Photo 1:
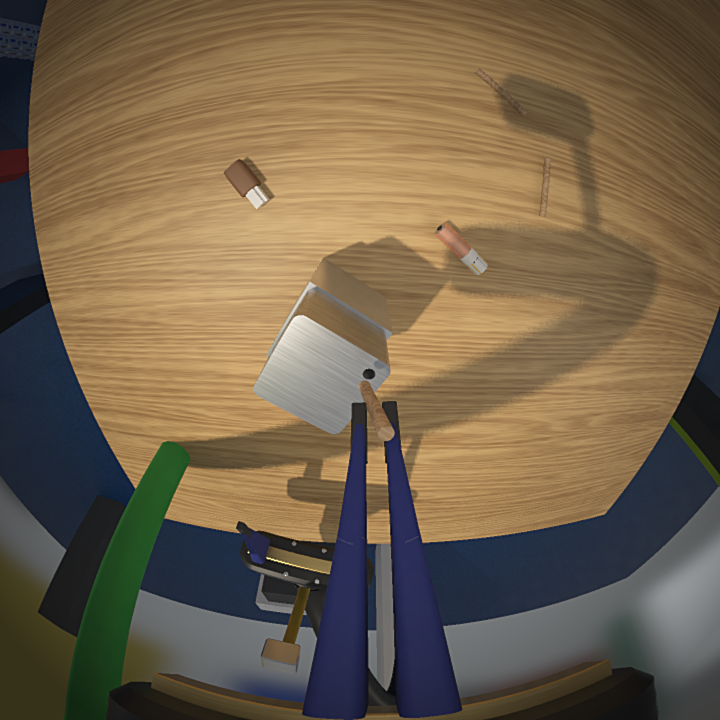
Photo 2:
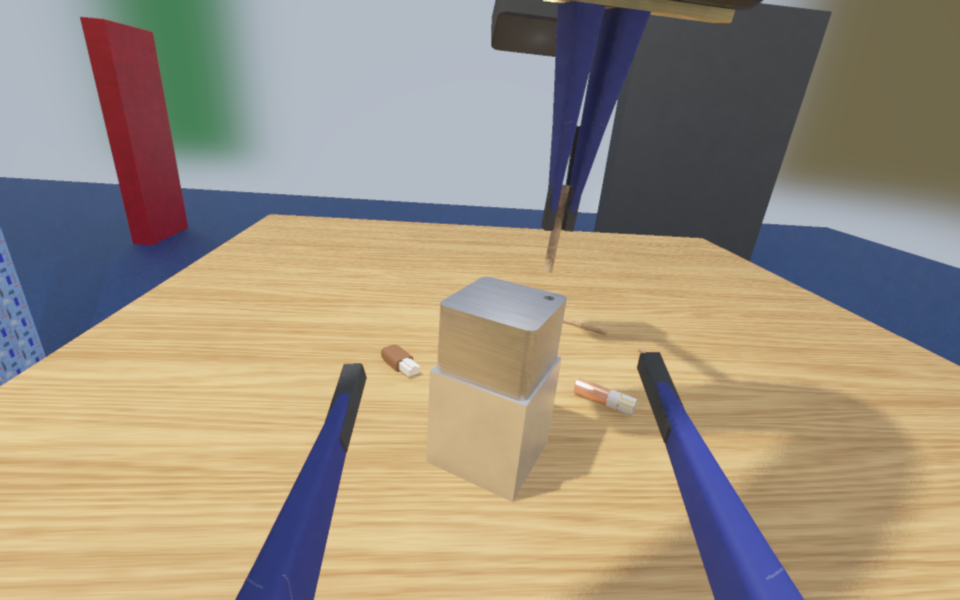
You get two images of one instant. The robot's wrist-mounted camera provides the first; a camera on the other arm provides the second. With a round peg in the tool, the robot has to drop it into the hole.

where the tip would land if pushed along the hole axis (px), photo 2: (543, 296)
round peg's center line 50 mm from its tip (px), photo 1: (384, 430)

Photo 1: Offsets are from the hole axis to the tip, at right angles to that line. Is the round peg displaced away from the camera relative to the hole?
No

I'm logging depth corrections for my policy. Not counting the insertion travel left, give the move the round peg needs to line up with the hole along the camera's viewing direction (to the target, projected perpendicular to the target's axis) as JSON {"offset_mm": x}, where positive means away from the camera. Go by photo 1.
{"offset_mm": 3.2}
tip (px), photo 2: (547, 272)
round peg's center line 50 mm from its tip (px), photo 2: (564, 189)
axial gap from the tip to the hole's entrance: 1.58 cm
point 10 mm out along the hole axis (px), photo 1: (369, 384)
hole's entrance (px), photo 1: (369, 374)
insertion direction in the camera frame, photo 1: [0.01, -0.50, 0.86]
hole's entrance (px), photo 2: (549, 298)
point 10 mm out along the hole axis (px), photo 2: (551, 283)
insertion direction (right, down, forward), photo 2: [-0.08, 0.92, 0.39]
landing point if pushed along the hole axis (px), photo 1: (364, 369)
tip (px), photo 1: (364, 386)

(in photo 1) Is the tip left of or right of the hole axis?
left
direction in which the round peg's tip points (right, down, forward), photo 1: [-0.13, -0.24, 0.96]

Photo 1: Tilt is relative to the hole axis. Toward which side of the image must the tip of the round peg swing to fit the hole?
Right

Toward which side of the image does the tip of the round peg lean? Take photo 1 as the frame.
Left

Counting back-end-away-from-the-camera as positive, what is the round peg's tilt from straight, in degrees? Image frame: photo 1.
-15.8 degrees
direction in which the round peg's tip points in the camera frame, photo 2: [-0.19, 0.98, 0.10]

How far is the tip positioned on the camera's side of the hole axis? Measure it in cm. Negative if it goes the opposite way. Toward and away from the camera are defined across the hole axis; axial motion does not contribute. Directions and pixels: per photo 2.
-0.22

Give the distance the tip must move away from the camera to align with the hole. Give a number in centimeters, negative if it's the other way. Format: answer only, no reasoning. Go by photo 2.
-0.22

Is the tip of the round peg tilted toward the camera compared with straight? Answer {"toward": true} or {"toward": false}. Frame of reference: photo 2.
{"toward": true}

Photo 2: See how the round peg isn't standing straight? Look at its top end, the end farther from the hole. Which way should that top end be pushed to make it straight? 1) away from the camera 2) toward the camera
2
